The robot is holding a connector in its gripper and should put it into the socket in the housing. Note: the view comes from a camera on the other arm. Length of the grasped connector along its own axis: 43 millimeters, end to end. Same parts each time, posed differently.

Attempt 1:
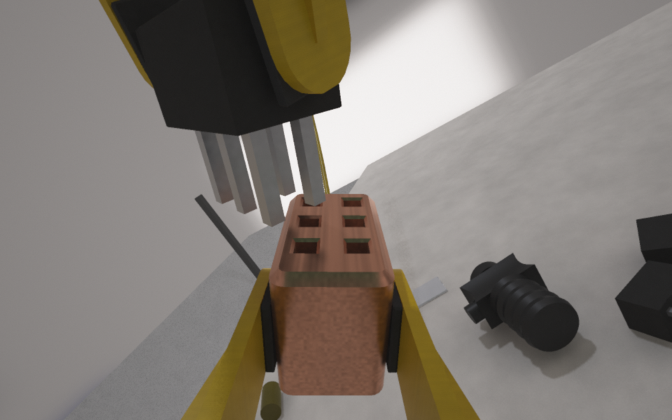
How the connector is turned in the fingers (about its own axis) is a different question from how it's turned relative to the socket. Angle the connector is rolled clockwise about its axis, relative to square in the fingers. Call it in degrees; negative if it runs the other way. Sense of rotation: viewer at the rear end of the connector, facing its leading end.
8.9
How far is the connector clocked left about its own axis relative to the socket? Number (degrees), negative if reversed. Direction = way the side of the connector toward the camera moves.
-43.1
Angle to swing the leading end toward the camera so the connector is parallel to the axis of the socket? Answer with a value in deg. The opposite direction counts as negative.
-2.3
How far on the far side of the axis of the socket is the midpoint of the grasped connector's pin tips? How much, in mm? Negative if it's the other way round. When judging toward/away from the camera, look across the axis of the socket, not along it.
2.4

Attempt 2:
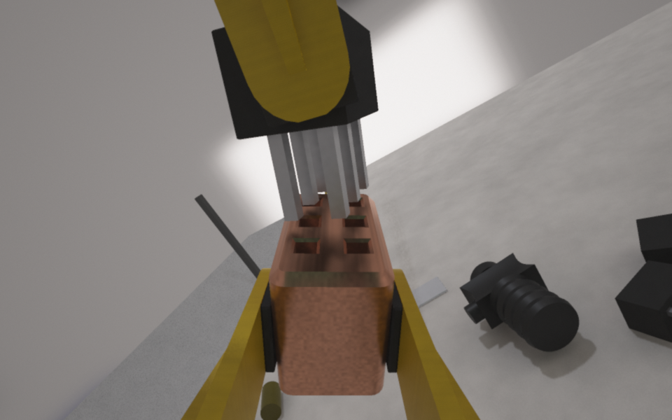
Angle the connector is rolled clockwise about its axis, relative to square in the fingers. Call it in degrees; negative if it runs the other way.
14.5
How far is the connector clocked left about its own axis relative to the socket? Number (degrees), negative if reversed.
16.1
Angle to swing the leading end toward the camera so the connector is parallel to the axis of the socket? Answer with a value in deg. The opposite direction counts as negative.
-8.2
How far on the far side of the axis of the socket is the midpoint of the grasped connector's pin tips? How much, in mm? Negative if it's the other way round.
5.8
